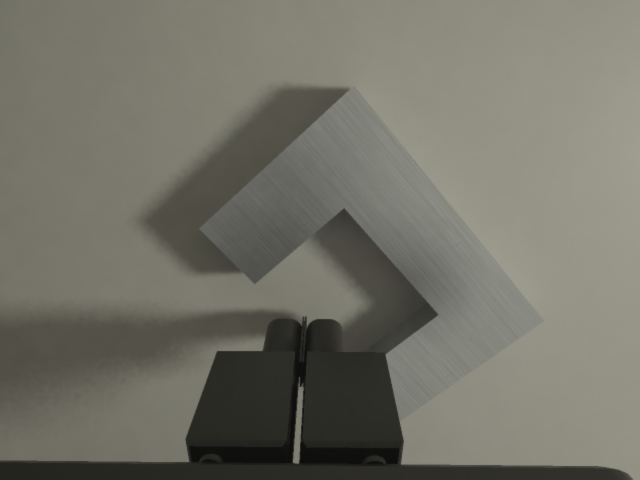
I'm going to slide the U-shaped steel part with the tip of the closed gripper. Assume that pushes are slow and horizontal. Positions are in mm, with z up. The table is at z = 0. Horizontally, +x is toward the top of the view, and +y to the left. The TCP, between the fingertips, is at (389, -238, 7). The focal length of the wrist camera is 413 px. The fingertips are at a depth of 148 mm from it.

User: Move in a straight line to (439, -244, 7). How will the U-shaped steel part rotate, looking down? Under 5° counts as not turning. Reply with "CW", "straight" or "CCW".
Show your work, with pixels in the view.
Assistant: The push goes from (304, 327) to (322, 190).
In the view, it goes mostly up.
The center of mass is at (387, 260).
The push's line passes left of the center of mass.
Pushing up, left of the center of mass, turns it clockwise.
Answer: CW
